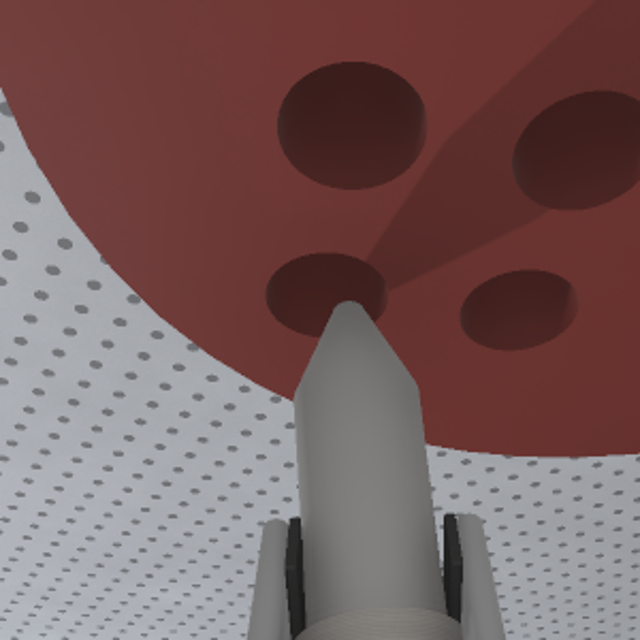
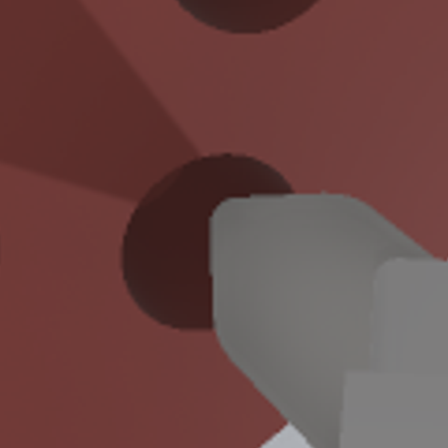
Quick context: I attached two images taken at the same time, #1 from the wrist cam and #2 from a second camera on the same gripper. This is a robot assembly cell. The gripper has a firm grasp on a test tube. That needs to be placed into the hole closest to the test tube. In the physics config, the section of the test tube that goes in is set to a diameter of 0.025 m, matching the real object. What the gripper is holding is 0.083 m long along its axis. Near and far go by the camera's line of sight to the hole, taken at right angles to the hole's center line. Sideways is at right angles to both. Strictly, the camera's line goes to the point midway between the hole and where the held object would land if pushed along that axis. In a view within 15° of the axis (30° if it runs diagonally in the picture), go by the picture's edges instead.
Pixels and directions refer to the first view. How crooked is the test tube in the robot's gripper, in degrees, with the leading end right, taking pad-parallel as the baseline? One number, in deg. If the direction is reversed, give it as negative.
-3

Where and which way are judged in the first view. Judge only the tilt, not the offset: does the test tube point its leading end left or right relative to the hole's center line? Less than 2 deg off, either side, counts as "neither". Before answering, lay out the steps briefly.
Leading end at (348, 311)
50 mm back along its center line: (367, 521)
If it were straight, that would be at (355, 521)
The difference has a component of 12.2 px right
At about 5.37 px/mm, that's 12.2 / 5.37 = 2.3 mm
Its tail end leans asin(2.3 / 50) = 3° that way, so its leading end points left
Answer: Left

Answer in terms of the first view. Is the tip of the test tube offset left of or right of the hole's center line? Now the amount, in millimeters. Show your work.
Leading end at (348, 311), hole at (327, 297)
Gap along the axis ≈ 2.3 mm
Pushed straight in, it lands at (348, 302)
Its miss has a component of 20.7 px right
Scale that way ≈ 4.8 px/mm
Offset = 20.7 / 4.8 = 4.3 mm
Answer: Right, 4.3 mm
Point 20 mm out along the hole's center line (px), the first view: (329, 375)
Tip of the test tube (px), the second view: (233, 220)
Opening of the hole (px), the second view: (214, 244)
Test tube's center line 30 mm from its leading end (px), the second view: (338, 317)
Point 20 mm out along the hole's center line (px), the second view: (279, 314)
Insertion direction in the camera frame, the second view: [-0.51, -0.51, 0.69]
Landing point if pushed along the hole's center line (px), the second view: (226, 213)
